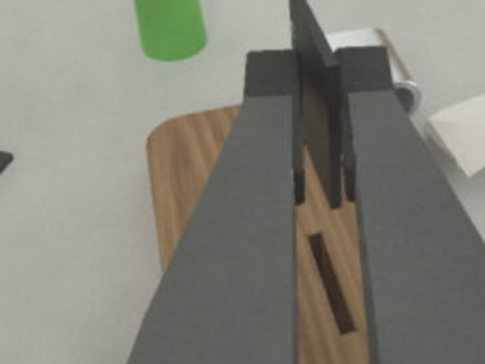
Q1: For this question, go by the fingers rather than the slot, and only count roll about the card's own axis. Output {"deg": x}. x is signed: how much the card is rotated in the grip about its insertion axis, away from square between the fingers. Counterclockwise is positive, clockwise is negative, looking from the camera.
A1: {"deg": 14}
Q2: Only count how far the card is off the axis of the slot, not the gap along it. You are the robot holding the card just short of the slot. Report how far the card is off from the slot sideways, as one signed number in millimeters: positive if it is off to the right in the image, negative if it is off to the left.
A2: -1.4 mm
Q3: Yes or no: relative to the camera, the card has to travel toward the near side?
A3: Yes
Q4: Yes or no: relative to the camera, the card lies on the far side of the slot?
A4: Yes
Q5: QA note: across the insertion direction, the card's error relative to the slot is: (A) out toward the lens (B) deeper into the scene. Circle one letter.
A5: B
